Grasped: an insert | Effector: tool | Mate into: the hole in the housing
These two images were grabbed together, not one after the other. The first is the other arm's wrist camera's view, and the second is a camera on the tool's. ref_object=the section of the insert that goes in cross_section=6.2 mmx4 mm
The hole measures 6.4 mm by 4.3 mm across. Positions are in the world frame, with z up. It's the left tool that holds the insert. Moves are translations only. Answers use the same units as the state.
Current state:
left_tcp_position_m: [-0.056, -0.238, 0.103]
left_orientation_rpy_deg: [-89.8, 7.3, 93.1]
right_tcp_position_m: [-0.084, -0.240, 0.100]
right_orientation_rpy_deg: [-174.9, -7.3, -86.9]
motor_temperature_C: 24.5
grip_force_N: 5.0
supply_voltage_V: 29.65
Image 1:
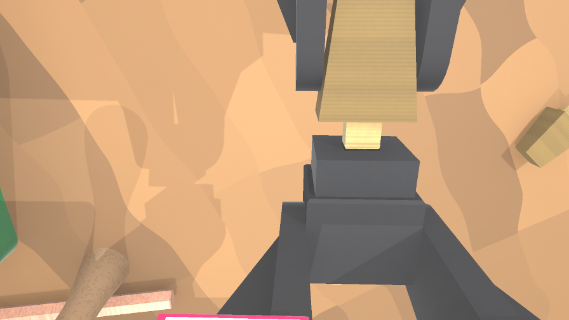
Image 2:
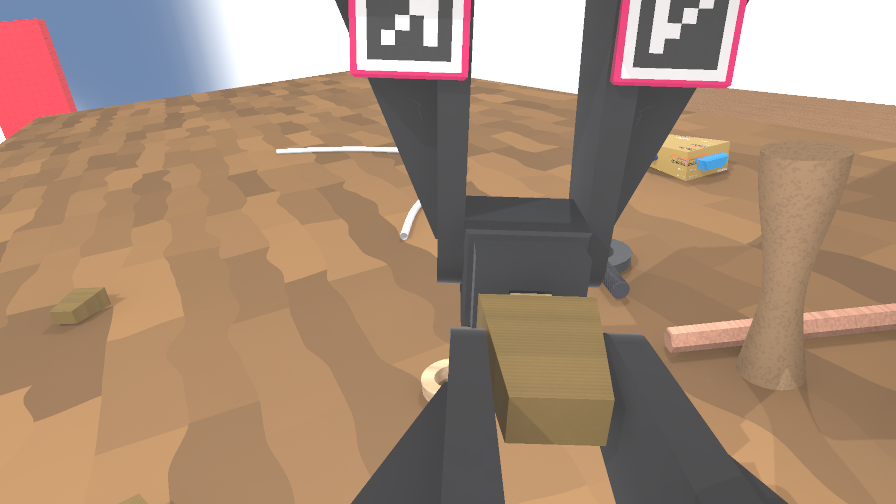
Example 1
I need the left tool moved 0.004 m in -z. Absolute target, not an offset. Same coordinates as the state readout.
[-0.056, -0.238, 0.099]
